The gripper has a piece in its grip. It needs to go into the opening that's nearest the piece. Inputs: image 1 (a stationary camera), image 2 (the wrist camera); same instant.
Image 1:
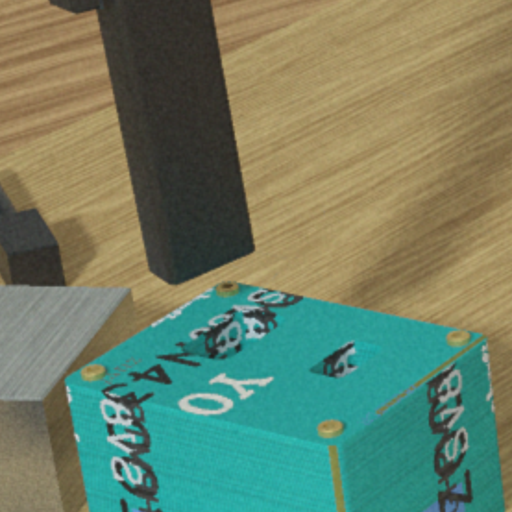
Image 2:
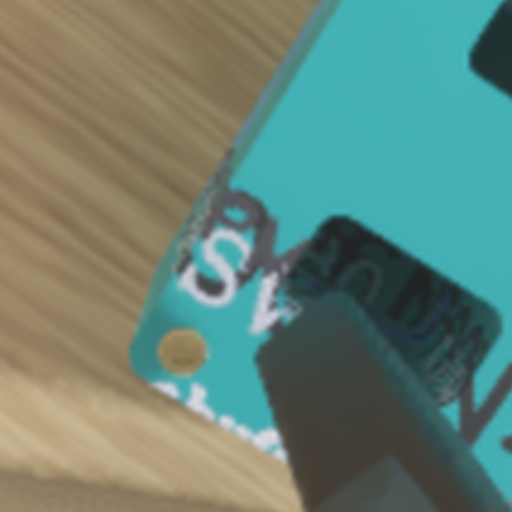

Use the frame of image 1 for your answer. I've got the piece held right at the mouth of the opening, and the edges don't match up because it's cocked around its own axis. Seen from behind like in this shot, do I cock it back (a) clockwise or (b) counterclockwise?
b
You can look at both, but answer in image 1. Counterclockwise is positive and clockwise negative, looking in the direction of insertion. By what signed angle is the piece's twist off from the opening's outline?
-20°
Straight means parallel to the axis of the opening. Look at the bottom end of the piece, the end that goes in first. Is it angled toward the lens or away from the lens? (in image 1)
away
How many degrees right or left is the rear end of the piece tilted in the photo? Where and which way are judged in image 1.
2° left.
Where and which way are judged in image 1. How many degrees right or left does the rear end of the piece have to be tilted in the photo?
2° right.
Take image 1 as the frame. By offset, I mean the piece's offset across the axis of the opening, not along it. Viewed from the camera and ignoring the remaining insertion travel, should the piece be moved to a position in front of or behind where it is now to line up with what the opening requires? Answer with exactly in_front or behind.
in_front
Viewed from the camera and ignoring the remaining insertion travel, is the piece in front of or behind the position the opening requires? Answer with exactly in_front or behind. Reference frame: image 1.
behind
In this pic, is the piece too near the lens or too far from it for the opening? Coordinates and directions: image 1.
Too far
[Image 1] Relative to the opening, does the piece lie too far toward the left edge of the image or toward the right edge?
It lies too far toward the left edge.
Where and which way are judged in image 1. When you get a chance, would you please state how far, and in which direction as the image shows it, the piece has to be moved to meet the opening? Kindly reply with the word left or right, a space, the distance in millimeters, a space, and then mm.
right 4.6 mm
